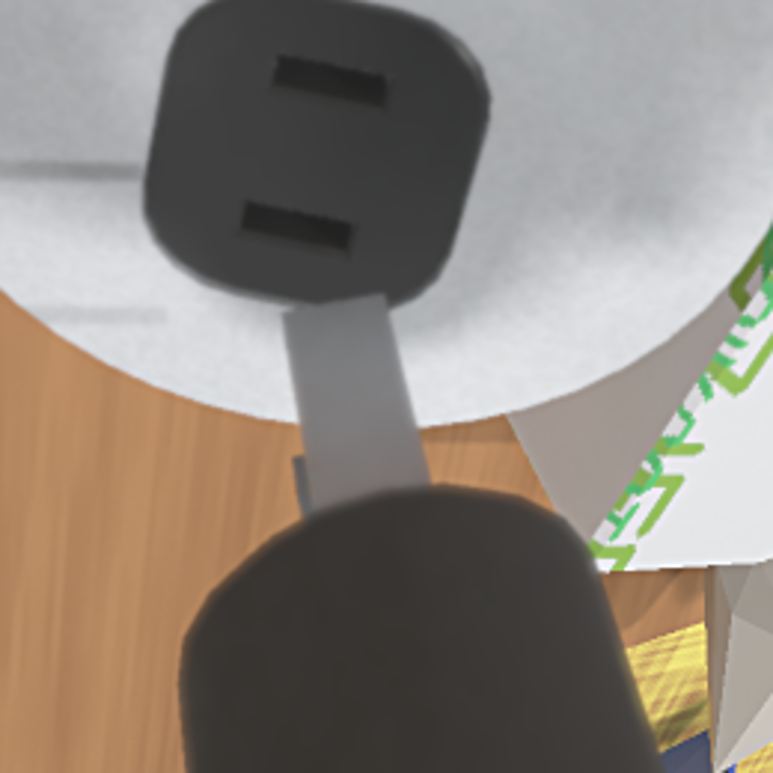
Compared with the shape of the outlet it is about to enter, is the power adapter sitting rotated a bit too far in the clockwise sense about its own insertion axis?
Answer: No

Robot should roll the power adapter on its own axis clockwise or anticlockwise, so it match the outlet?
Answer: clockwise

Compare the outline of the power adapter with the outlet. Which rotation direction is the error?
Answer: Counterclockwise

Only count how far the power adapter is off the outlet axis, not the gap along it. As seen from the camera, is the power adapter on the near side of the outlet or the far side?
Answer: far

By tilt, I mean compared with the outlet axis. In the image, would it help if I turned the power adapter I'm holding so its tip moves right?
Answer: Yes

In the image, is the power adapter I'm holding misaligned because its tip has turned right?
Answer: No

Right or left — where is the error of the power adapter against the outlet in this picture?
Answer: Right

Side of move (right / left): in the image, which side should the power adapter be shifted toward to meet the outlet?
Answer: Left
